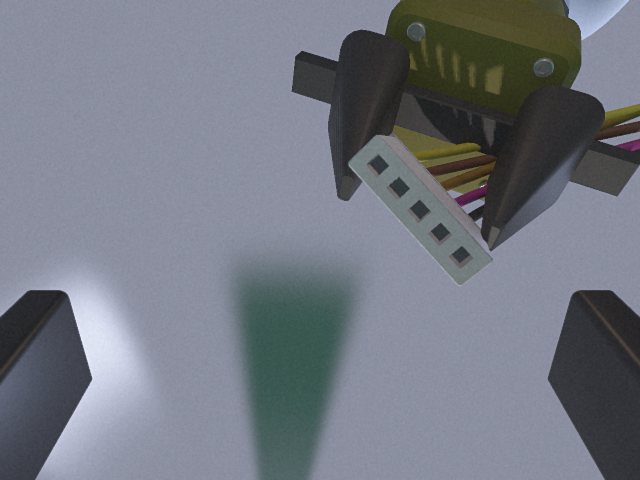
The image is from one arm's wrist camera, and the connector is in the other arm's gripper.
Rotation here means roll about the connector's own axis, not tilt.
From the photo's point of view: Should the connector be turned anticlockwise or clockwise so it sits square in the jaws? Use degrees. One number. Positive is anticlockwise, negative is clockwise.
+29

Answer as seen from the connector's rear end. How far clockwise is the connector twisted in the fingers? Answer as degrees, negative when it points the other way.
-29

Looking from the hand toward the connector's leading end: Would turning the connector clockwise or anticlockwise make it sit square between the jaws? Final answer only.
clockwise
